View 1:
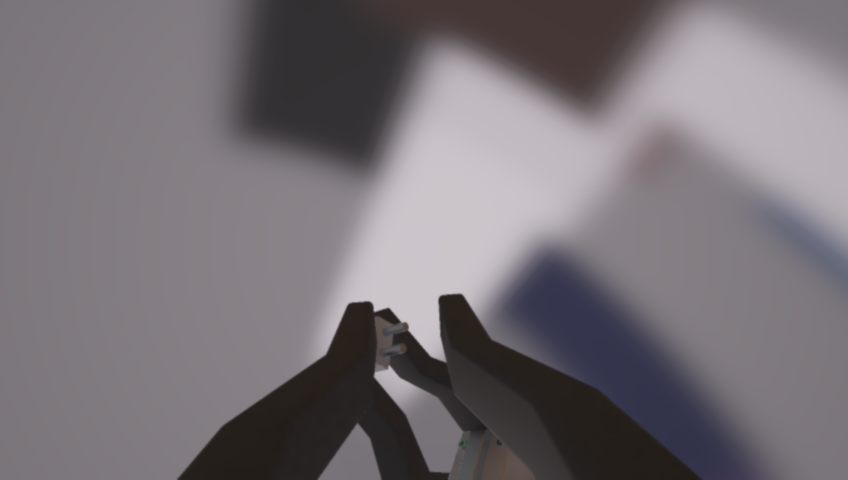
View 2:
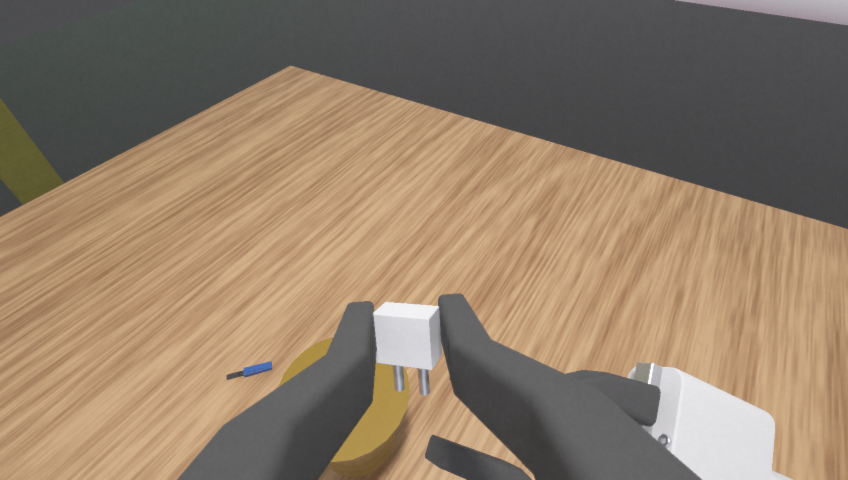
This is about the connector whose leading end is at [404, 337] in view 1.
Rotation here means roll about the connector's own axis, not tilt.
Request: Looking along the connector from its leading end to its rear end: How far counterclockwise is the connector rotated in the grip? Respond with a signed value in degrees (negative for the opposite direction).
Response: +24.0

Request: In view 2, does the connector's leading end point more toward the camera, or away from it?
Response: away
